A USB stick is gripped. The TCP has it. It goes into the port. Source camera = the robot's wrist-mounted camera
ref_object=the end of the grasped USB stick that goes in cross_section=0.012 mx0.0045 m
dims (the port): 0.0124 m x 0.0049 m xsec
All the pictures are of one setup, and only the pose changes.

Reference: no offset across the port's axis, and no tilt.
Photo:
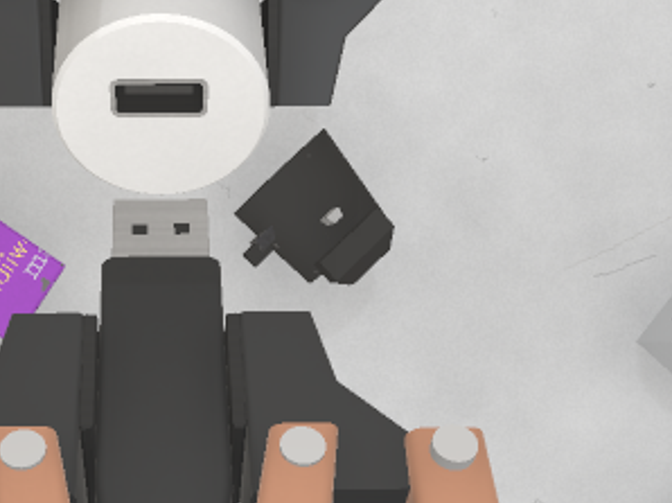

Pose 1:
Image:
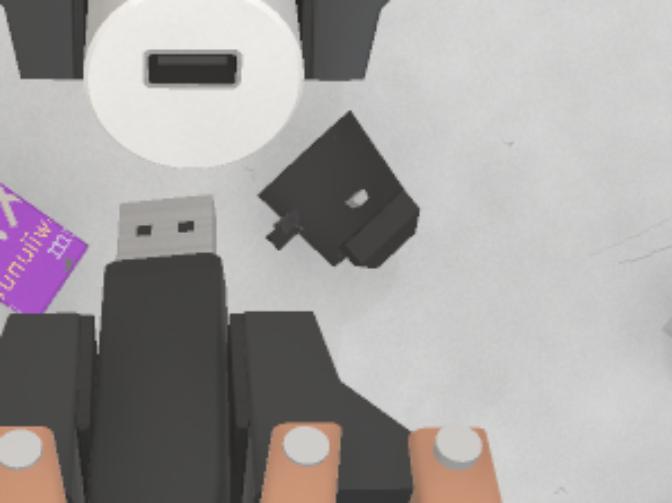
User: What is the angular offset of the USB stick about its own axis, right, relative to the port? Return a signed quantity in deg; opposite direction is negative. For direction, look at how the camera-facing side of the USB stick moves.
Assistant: -9
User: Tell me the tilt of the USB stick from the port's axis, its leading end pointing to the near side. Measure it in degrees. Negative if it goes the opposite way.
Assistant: 0
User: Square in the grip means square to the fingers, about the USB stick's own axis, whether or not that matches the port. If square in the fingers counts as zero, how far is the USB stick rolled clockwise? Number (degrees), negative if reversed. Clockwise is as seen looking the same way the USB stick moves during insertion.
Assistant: -9
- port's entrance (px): (192, 69)
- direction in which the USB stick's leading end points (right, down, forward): [0.01, -0.81, 0.59]

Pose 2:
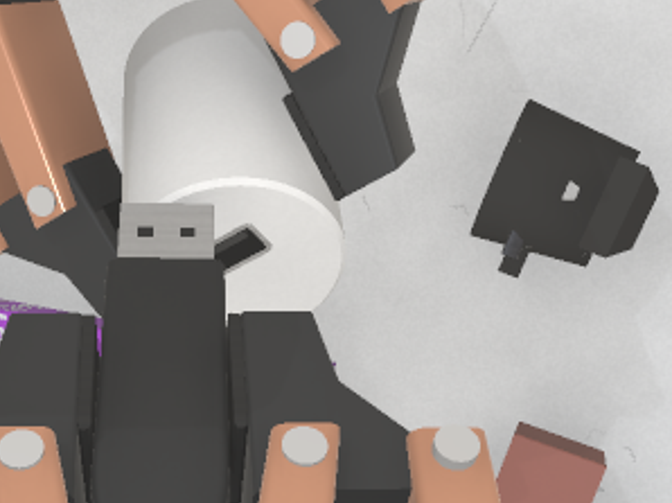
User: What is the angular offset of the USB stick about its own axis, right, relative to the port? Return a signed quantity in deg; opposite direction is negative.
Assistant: +37
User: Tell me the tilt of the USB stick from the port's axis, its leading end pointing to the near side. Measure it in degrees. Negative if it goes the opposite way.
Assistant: -2
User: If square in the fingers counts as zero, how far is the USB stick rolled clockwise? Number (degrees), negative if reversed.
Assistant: 0
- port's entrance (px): (220, 257)
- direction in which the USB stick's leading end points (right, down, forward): [0.00, -0.79, 0.62]

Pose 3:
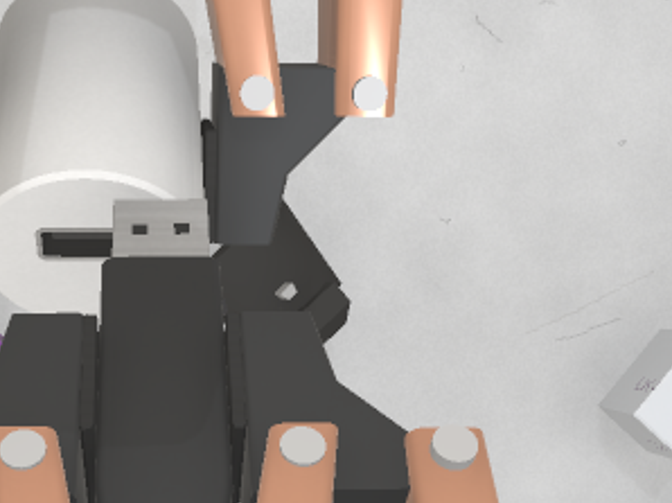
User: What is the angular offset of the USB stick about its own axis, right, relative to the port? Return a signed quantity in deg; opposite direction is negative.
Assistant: -1
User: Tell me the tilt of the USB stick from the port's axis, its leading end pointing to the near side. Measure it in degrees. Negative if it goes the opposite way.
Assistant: -4
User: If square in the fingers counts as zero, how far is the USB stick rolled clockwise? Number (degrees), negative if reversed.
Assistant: 0
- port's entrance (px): (88, 244)
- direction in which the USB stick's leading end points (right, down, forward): [-0.03, -0.81, 0.59]
